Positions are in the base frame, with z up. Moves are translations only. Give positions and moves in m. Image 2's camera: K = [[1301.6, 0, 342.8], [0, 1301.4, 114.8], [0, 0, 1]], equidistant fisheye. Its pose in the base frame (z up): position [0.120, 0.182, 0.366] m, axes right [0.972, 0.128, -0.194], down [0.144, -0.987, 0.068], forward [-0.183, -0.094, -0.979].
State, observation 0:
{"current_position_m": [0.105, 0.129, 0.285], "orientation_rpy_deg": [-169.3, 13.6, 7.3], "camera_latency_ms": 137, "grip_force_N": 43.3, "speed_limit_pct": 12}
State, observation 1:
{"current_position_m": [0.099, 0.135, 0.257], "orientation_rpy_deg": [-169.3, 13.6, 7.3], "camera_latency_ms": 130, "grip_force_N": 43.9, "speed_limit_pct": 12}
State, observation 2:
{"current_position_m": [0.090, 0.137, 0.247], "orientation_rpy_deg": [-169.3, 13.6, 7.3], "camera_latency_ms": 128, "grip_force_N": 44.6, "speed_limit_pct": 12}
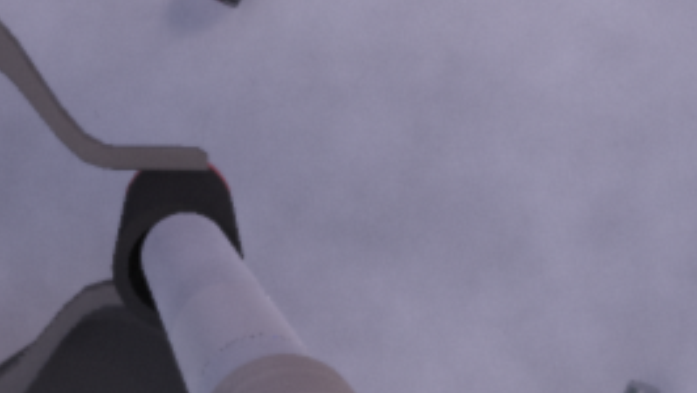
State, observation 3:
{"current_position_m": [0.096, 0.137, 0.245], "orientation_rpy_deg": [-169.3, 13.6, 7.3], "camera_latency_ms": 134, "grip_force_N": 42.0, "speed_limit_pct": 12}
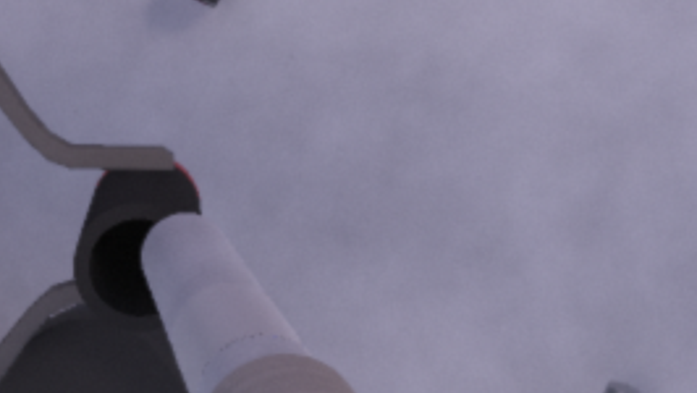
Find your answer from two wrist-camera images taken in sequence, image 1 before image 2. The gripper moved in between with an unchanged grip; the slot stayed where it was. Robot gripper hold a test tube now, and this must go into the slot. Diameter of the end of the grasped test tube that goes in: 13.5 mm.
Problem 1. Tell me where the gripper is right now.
[0.096, 0.137, 0.245]
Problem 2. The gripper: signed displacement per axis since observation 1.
[-0.003, 0.002, -0.012]
